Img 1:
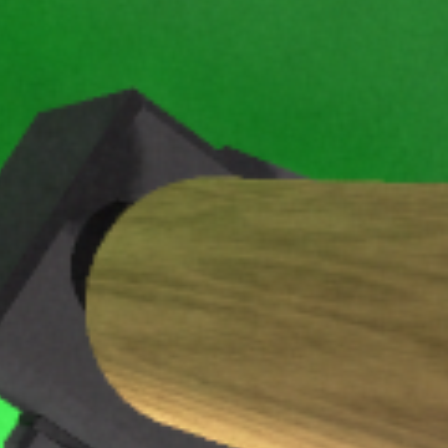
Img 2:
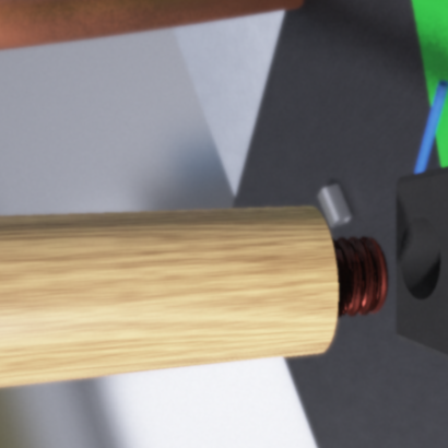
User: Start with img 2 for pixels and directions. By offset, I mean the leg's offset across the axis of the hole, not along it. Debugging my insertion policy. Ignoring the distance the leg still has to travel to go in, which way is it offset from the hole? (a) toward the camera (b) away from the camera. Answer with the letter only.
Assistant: a
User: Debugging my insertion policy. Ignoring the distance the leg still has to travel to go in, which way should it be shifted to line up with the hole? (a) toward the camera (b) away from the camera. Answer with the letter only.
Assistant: b
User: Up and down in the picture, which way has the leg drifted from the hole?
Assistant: Down
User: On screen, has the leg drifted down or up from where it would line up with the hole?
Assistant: Down
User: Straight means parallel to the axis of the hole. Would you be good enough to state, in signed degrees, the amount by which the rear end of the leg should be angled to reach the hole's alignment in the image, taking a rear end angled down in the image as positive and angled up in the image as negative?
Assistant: -2°
